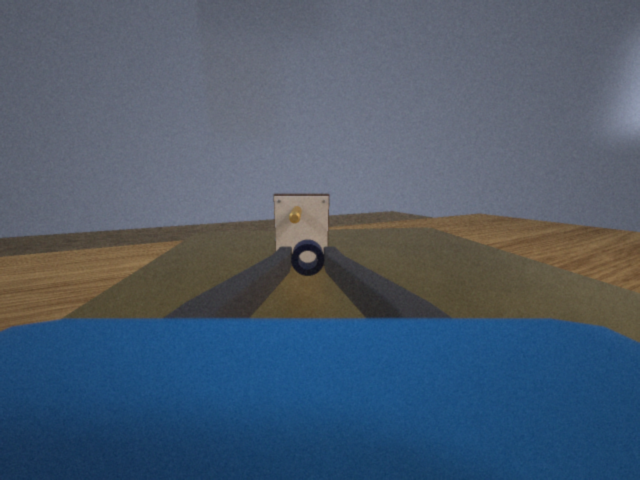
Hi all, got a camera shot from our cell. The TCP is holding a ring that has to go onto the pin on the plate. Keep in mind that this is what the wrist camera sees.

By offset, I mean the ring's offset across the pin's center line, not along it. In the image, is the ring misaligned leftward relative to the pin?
No
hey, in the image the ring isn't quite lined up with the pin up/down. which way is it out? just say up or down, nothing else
down
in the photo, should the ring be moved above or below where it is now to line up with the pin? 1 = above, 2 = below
1
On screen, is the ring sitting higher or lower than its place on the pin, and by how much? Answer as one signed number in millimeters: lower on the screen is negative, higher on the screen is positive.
-12.1 mm
